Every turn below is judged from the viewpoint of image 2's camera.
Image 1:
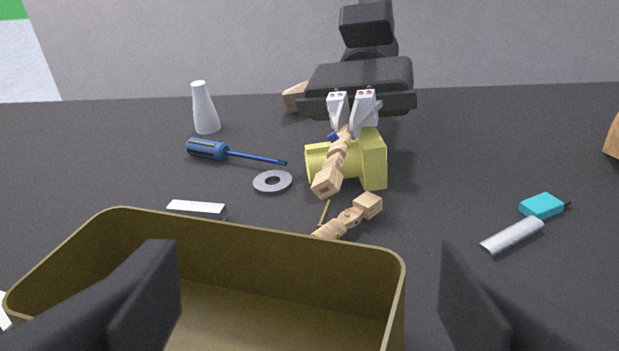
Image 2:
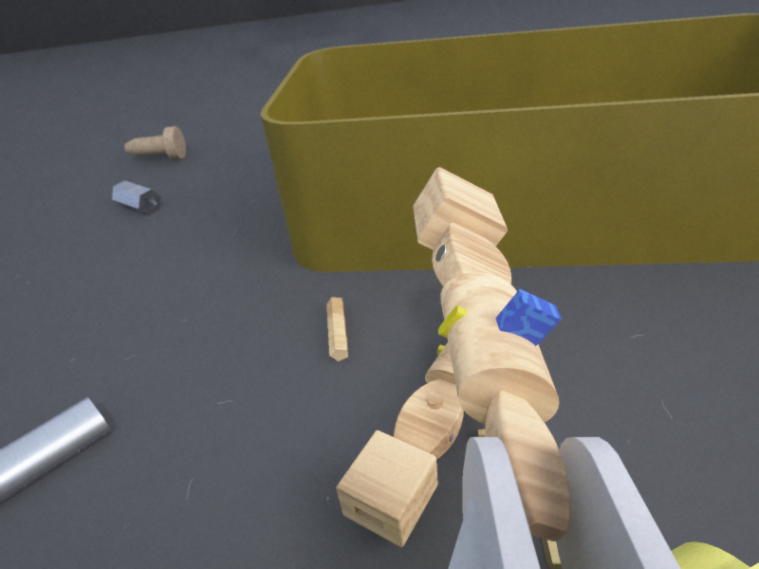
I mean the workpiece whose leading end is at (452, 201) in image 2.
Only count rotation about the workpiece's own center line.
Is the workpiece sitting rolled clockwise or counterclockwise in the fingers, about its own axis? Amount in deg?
clockwise, 28°

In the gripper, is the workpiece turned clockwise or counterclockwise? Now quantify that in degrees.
clockwise, 28°
